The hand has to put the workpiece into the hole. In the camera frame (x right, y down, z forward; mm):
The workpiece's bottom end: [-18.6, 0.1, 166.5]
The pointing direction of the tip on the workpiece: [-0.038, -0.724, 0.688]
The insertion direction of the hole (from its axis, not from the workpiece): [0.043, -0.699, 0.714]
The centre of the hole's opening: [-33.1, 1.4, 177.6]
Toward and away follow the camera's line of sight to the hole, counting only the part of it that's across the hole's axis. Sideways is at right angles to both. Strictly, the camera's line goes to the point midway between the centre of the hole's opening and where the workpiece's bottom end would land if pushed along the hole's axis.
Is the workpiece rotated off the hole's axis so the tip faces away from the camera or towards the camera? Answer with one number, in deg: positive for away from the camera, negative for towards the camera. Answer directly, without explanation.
-1
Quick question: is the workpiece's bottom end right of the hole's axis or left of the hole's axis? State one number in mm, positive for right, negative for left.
12.1
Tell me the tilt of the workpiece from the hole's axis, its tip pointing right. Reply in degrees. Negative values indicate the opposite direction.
-5
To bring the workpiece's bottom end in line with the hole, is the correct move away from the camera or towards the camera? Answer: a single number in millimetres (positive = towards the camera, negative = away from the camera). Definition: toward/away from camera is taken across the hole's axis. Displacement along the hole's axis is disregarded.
-12.1
